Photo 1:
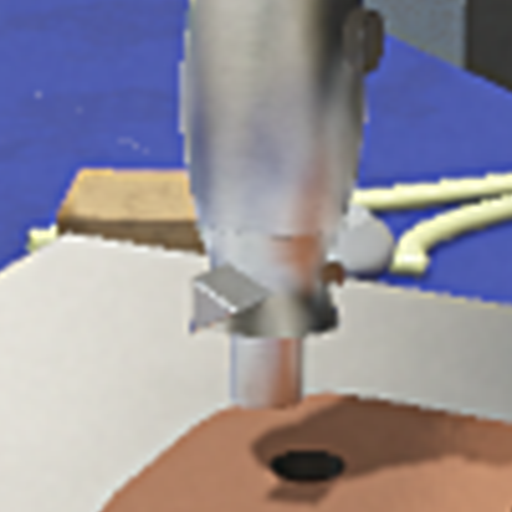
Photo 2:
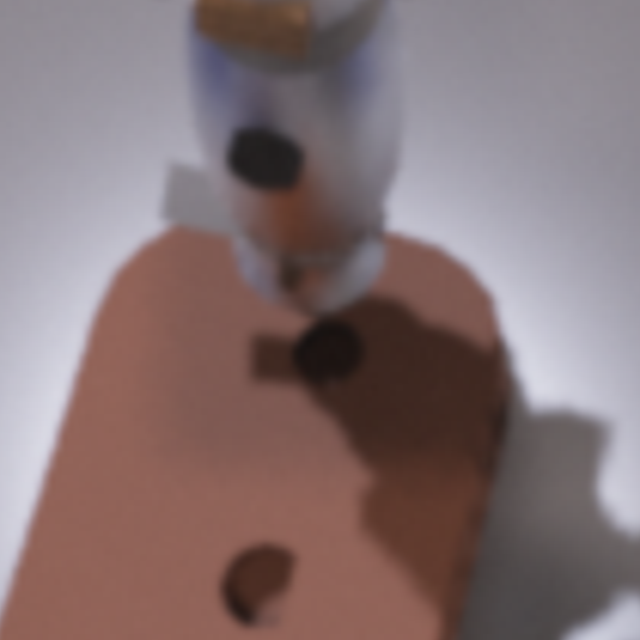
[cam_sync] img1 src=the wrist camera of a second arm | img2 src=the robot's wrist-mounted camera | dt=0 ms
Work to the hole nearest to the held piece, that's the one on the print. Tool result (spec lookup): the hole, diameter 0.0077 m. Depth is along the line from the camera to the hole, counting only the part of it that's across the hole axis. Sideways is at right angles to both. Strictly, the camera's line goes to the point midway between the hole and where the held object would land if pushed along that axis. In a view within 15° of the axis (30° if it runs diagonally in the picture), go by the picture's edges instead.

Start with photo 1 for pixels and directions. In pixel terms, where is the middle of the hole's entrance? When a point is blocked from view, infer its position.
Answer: (307, 466)

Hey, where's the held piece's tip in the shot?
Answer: (265, 399)

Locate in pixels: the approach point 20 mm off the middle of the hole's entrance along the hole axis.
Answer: (307, 276)

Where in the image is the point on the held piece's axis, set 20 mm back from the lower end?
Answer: (271, 198)

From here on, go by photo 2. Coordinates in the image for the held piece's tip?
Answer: (313, 285)

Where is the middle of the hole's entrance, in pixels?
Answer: (327, 352)

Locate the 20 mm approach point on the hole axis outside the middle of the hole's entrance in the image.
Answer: (288, 256)

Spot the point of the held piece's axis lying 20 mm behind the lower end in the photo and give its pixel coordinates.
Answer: (304, 174)

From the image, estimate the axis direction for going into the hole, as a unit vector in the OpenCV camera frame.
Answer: [0.15, 0.26, 0.95]

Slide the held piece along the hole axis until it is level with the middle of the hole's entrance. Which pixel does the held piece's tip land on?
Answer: (326, 317)

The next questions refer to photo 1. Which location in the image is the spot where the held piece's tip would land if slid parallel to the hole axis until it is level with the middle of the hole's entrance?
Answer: (266, 463)

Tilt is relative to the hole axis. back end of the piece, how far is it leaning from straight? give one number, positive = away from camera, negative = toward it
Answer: +8°

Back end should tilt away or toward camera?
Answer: toward

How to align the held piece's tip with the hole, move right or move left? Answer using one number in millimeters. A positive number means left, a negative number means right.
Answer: -4.0

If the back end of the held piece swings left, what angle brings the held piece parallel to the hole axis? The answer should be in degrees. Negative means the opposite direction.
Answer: +2

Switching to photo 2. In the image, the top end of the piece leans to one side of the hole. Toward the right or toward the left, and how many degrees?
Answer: Toward the right, 8°
